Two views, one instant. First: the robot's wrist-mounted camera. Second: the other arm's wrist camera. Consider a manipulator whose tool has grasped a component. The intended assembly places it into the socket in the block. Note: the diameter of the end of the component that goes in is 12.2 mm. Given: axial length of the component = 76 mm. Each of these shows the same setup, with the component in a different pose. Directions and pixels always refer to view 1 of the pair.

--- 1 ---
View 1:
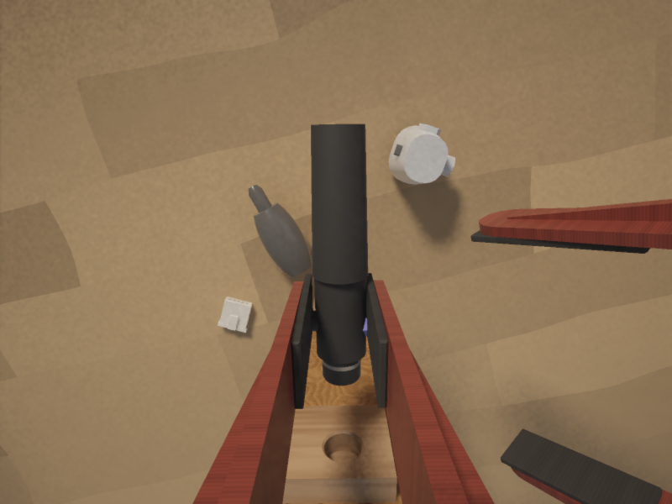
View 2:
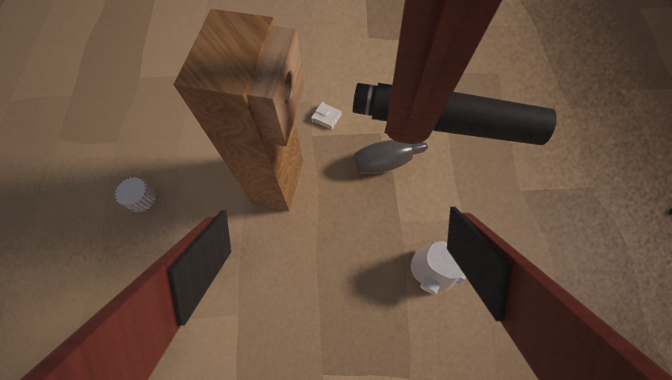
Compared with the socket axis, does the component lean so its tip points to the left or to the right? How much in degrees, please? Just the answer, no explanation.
0°
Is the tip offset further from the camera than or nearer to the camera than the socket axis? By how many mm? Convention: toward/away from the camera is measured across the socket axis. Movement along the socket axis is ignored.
0 mm
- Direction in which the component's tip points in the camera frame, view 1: [0.02, 0.96, 0.29]

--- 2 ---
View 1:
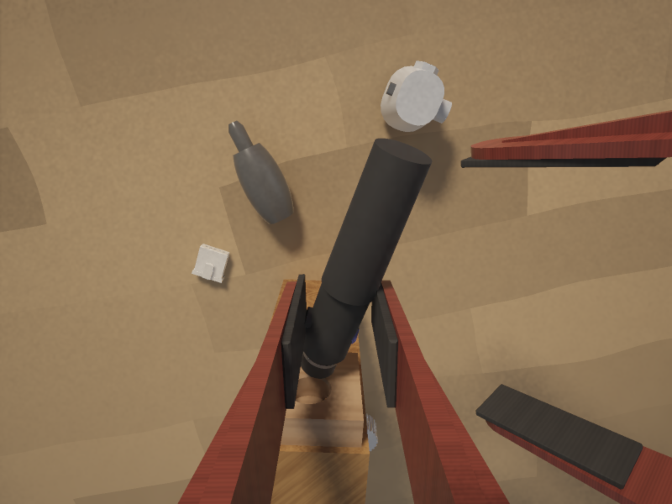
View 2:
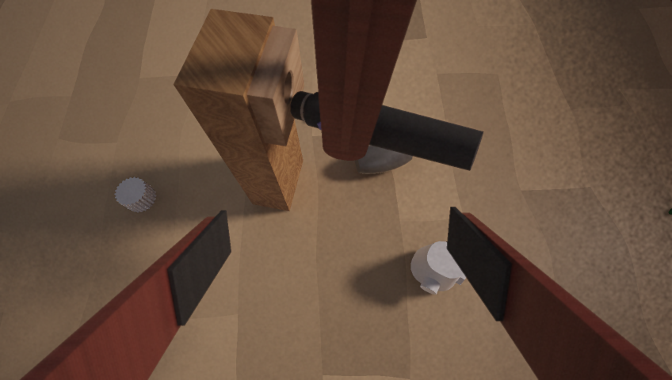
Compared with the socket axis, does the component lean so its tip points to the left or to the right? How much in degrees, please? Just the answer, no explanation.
14° left
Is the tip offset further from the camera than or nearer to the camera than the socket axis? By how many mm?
8 mm further
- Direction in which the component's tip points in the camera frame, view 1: [-0.29, 0.81, 0.51]

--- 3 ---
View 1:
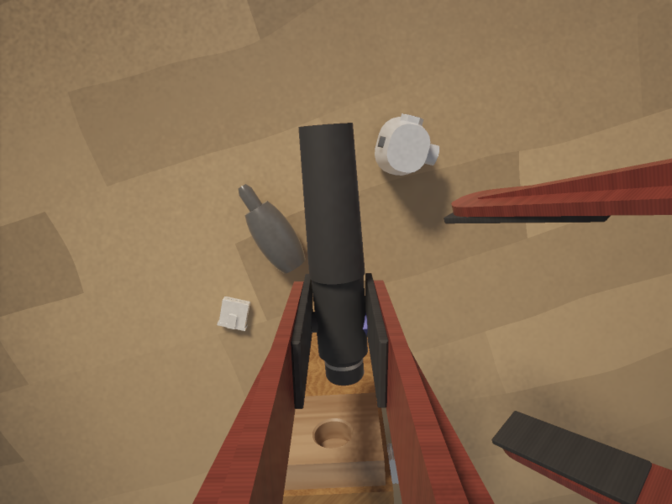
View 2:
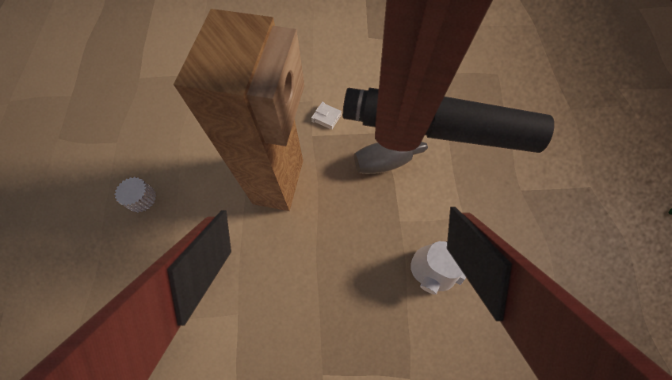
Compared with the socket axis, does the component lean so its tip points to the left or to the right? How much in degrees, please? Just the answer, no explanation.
0°
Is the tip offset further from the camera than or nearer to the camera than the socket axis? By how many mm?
4 mm nearer
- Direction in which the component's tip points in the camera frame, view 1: [0.07, 0.95, 0.29]
